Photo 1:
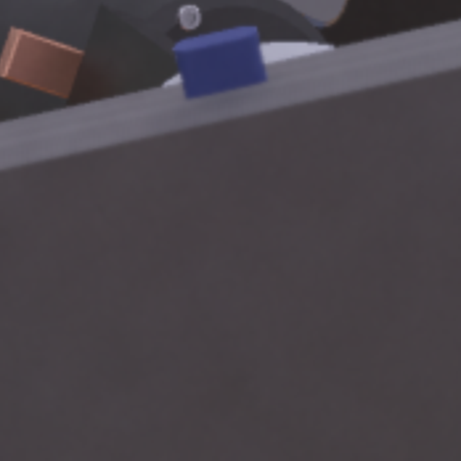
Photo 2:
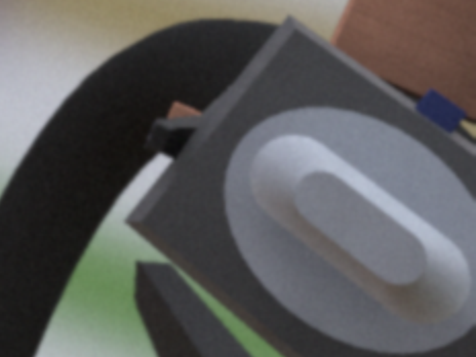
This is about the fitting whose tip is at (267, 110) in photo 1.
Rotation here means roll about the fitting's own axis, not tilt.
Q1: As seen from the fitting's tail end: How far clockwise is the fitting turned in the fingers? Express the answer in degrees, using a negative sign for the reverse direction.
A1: -15
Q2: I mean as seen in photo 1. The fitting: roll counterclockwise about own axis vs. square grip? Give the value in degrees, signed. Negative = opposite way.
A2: 15
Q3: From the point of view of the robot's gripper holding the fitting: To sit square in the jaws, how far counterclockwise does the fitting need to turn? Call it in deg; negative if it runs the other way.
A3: -15
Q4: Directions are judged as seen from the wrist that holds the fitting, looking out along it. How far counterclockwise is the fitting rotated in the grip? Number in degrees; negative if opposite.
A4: 15
